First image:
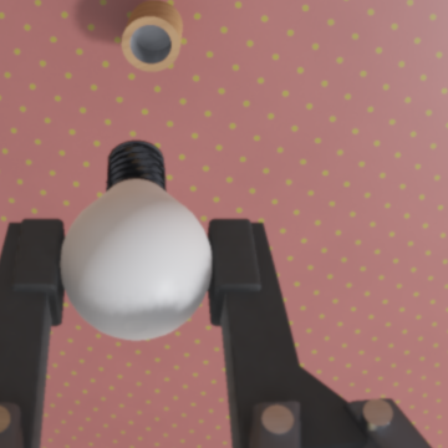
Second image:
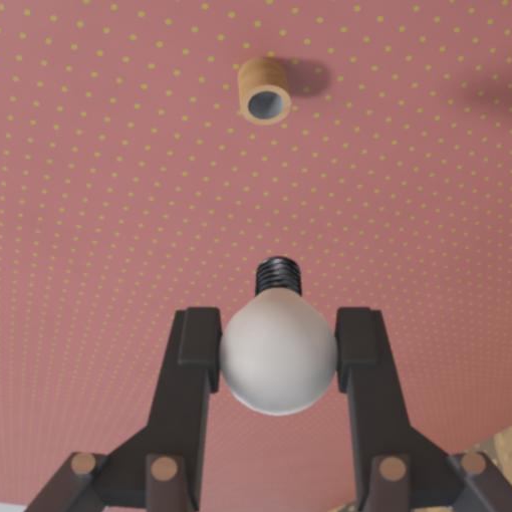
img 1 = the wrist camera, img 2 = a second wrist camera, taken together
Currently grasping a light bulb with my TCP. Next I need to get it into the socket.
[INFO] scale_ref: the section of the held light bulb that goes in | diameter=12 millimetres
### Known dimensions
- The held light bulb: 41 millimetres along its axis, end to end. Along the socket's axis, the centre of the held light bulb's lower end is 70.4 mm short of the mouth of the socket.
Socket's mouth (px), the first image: (150, 44)
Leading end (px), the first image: (136, 160)
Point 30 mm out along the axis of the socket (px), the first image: (141, 83)
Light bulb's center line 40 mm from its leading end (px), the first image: (136, 323)
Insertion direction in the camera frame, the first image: [0.10, -0.51, 0.85]
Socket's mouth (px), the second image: (265, 105)
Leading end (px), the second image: (278, 271)
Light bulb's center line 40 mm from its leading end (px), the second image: (278, 402)
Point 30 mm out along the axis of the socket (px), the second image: (274, 163)
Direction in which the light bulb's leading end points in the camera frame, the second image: [0.00, -0.68, 0.73]
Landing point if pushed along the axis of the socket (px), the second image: (257, 106)
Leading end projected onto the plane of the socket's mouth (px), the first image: (160, 44)
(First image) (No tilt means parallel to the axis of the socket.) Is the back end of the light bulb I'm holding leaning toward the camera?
No.
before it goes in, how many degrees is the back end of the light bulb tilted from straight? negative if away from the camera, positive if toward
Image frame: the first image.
-10.6°
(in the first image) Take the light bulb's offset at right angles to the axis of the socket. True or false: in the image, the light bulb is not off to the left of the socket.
True
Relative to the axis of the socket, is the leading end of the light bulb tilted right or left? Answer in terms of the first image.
Left
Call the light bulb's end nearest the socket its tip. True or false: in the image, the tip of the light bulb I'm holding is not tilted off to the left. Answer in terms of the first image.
False
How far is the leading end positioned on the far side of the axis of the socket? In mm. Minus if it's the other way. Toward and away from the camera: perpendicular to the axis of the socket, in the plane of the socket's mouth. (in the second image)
0
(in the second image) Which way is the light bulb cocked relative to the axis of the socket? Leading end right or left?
Right
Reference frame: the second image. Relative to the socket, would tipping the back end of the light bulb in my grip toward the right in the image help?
Yes
